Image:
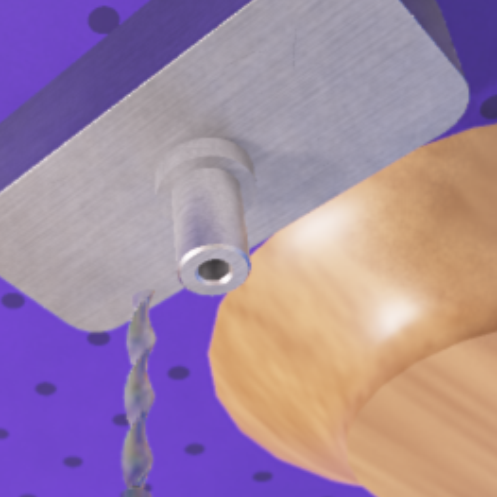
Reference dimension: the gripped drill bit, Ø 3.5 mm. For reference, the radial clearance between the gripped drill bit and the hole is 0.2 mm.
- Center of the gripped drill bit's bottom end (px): [142, 295]
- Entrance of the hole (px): [214, 272]
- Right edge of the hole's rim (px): [230, 271]
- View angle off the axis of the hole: 46°
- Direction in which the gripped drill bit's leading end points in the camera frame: [0.10, -0.78, 0.62]
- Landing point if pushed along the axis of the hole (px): [142, 287]
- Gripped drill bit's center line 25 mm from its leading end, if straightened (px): [149, 460]
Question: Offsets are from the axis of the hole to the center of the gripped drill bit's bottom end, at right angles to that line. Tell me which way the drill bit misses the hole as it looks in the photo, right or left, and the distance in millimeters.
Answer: Left, 9.0 millimeters
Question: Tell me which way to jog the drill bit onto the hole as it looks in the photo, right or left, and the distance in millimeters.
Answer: Right, 9.0 millimeters
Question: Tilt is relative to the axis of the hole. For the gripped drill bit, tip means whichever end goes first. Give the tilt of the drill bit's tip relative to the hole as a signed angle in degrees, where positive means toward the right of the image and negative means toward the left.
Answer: +3°
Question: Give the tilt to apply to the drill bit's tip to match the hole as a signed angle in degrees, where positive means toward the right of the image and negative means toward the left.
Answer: -3°
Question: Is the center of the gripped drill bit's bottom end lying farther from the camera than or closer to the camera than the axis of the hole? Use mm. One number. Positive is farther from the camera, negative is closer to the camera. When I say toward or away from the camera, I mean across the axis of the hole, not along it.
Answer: 1.6
